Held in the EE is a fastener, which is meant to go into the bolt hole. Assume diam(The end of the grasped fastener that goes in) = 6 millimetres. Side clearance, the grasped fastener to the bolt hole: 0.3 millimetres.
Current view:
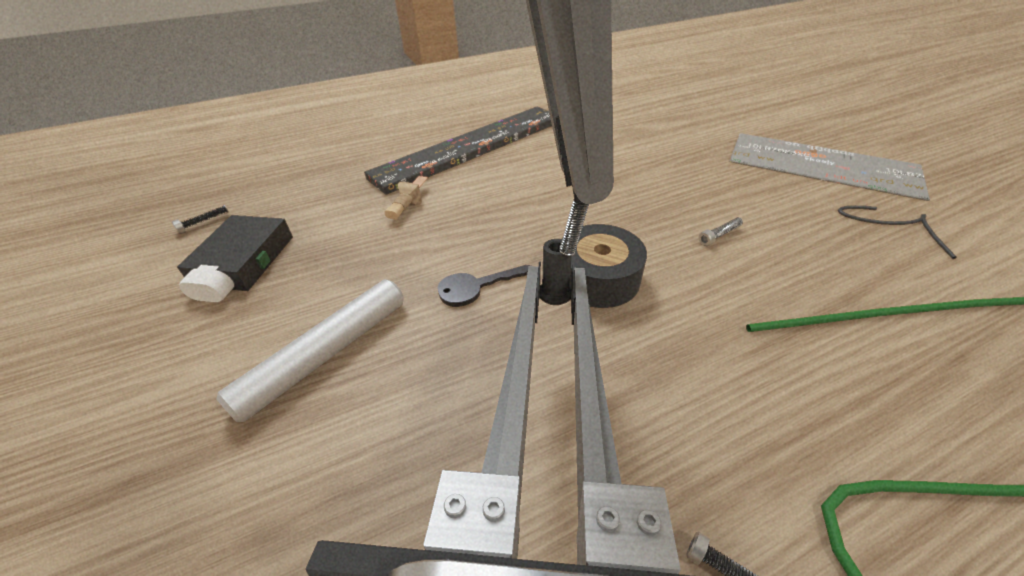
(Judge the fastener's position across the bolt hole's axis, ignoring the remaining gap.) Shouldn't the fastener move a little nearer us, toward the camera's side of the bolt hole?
No
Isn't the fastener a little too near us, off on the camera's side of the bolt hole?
Yes
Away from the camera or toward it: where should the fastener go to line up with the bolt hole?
Away from it
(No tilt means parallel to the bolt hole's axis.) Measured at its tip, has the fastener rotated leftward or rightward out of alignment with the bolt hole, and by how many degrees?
Leftward, 11°
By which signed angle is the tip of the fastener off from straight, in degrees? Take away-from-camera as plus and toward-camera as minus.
-8°
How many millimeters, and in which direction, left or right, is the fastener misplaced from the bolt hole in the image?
4 mm, right
